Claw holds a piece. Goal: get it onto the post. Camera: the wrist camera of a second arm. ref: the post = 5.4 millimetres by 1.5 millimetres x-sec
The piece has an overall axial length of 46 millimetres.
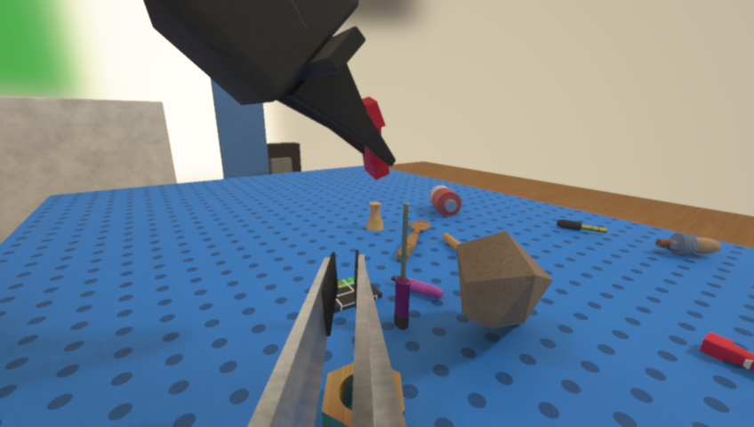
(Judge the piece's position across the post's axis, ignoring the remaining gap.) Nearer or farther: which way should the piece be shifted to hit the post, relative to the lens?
Farther

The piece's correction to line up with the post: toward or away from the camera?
Away
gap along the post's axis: 22 mm

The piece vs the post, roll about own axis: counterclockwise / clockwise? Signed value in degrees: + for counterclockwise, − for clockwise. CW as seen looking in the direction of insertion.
+3
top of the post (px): (406, 203)
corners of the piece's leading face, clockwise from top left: (364, 170), (378, 163), (390, 174), (376, 180)

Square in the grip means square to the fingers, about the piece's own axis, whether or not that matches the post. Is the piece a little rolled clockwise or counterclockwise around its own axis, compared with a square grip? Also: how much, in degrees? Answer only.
clockwise, 3°

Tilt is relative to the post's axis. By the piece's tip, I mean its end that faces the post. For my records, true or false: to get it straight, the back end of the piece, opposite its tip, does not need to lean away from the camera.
False

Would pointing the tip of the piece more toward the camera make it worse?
No

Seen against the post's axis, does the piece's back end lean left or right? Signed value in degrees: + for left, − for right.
+6

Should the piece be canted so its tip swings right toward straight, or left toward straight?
Left
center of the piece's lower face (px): (377, 172)
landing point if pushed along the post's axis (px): (376, 205)
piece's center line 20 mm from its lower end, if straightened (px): (377, 139)
